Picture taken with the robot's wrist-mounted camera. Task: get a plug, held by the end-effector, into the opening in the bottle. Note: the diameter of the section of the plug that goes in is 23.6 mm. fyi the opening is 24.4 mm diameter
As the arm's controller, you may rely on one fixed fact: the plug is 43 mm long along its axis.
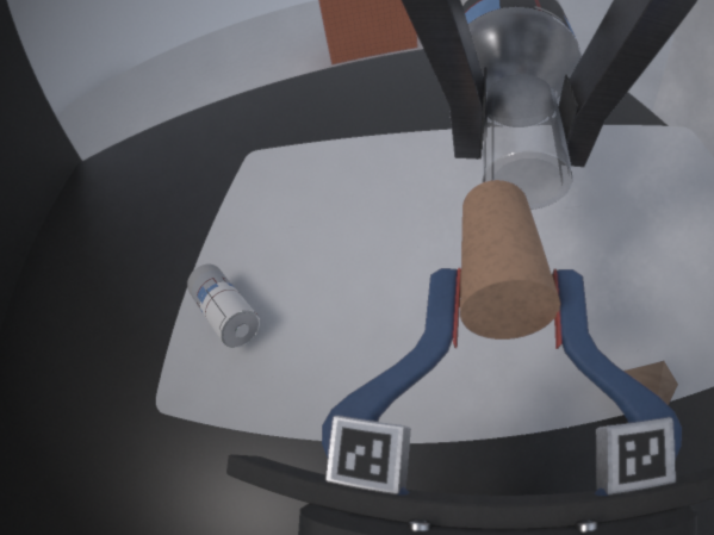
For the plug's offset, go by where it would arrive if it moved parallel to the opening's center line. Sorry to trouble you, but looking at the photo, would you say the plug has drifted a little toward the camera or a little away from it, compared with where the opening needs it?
away

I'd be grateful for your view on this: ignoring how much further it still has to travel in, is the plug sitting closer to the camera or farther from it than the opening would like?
farther

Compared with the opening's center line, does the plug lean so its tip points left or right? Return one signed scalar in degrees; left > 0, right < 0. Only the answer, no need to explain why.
6

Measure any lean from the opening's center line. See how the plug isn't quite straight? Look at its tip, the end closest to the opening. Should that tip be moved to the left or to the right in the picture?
Right

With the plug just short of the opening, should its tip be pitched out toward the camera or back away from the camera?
Out toward the camera

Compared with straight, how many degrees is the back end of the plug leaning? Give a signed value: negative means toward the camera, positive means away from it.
-16°

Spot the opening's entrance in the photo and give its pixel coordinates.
[527, 183]

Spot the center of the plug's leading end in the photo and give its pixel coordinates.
[495, 207]

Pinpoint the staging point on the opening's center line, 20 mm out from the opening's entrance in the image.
[531, 233]

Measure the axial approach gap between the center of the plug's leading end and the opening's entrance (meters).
0.0072

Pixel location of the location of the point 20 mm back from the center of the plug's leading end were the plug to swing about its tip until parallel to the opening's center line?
[495, 260]

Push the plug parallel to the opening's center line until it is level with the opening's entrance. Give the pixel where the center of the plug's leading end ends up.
[495, 191]

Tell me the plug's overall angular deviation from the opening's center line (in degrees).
17
